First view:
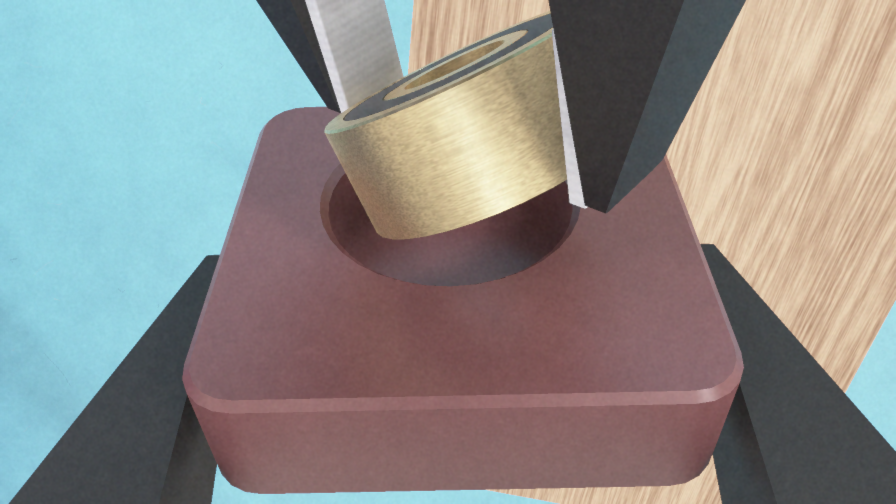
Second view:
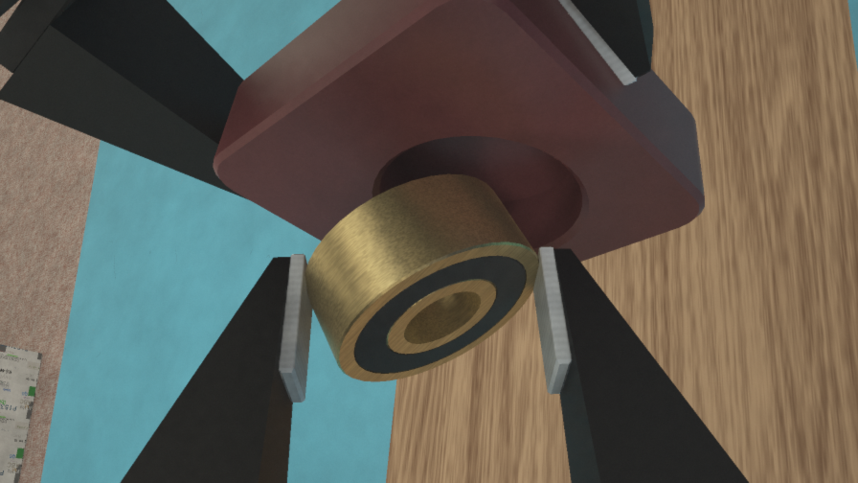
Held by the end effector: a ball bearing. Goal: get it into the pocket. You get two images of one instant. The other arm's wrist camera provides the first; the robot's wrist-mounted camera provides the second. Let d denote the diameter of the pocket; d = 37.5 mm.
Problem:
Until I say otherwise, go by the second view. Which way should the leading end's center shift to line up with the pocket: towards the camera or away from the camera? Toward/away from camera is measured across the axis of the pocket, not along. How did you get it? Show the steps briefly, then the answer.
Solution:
The second view: leading end at (405, 250), pocket at (479, 207)
The first view: leading end at (500, 167), pocket at (450, 194)
Let g be the gap along the axis, d the offset away from the second view's camera, and s the offset to the right in the second view
s ≈ -12.2 mm
In the second view it looks 8.5 mm out along the axis: 0.82 g + 0.57 d + 0.03 s = 8.5
In the first view it looks 6.8 mm across the axis (right is positive): 0.74 d - 0.67 s = 6.8
Solving: g = 12.1 mm, d = -1.9 mm
Answer: away
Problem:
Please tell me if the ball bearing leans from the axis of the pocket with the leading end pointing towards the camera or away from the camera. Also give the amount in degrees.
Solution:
4 deg away
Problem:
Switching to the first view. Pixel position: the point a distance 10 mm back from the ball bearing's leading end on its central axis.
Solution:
(469, 98)
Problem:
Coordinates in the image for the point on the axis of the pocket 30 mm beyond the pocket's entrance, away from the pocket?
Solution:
(444, 7)
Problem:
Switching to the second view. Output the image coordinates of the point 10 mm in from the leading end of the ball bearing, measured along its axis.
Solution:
(430, 295)
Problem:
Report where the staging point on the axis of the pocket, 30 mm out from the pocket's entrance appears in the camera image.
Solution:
(466, 358)
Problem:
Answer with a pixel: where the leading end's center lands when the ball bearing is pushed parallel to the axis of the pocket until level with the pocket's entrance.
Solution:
(413, 193)
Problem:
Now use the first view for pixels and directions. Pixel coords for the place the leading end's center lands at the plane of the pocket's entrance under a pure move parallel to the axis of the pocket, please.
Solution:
(498, 237)
